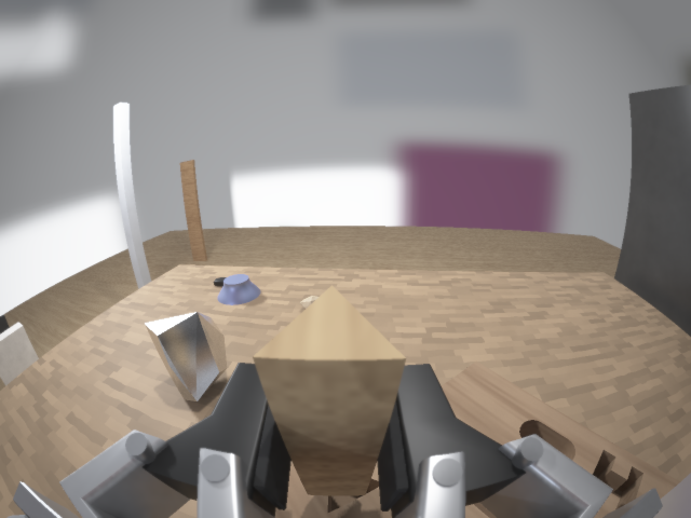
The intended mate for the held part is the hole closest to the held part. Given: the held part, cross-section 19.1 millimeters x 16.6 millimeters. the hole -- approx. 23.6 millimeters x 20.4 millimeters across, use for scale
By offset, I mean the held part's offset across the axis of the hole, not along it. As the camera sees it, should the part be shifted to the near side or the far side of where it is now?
the far side

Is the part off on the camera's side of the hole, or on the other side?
the camera's side

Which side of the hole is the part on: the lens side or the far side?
the lens side

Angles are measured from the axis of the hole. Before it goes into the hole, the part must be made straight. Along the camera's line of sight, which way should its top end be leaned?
Away from the camera

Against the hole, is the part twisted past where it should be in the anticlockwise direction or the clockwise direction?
clockwise

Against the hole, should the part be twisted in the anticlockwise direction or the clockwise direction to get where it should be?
anticlockwise

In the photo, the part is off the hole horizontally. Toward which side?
The left side

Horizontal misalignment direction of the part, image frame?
left
